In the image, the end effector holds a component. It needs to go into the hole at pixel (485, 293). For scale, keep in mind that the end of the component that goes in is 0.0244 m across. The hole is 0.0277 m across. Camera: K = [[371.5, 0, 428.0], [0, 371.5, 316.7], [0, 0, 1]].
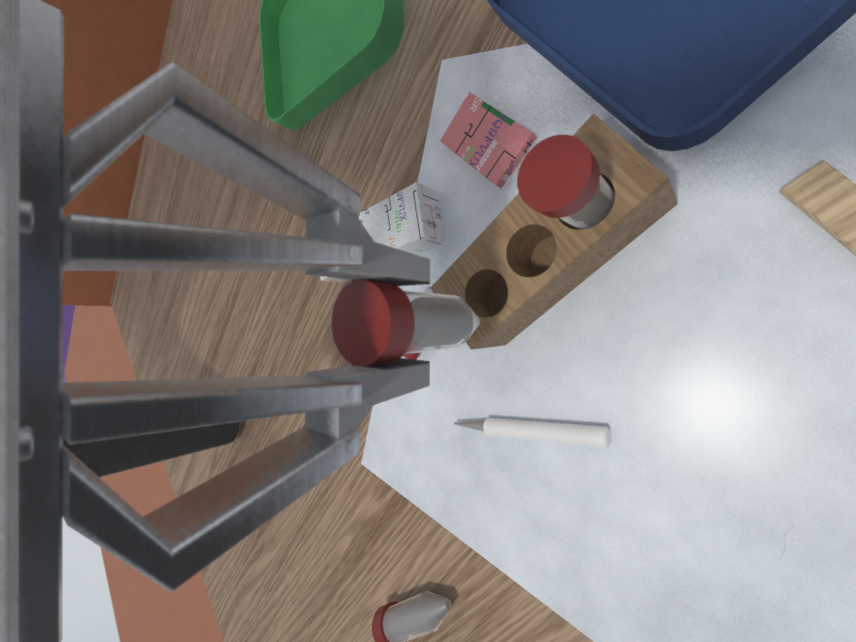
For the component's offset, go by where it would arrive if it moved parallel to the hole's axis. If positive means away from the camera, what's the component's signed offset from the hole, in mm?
-8.8 mm
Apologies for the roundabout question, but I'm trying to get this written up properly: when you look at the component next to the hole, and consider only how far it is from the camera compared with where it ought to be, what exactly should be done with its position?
Move it farther from the camera
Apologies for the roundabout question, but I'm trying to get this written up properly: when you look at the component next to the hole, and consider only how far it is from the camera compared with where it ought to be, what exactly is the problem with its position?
It's too close to the camera
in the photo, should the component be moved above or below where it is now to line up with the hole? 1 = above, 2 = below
1
